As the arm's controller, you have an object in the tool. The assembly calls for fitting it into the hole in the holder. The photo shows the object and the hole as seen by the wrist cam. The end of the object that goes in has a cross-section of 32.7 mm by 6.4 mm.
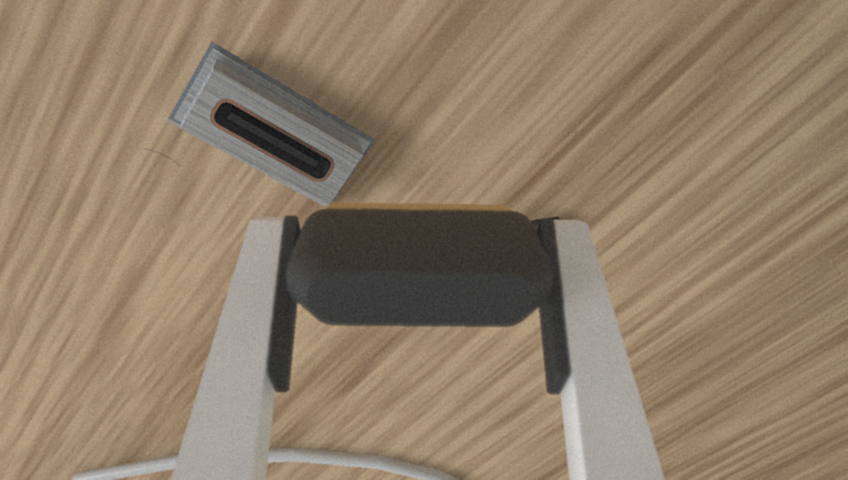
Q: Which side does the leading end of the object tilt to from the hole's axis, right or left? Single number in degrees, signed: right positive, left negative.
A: 8
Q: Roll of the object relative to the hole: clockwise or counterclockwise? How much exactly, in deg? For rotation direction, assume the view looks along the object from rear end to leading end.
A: 34° counterclockwise
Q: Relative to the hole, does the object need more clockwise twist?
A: Yes.
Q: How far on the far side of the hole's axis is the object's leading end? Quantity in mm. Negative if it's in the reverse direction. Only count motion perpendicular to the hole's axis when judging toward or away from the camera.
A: -10
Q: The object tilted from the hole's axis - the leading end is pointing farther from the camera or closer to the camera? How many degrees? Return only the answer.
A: 6° farther
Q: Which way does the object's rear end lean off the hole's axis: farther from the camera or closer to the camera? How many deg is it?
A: 6° closer
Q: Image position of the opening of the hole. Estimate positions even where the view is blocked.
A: (274, 141)
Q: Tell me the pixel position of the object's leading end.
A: (418, 220)
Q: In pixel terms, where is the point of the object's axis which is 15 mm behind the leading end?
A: (419, 255)
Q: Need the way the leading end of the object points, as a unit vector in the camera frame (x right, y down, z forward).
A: [-0.01, -0.39, 0.92]
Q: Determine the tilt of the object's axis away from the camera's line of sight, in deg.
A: 21
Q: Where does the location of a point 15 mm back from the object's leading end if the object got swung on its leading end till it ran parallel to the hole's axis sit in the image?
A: (432, 263)
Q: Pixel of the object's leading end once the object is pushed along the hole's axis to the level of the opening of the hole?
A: (377, 95)
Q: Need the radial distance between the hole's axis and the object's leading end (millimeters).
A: 30
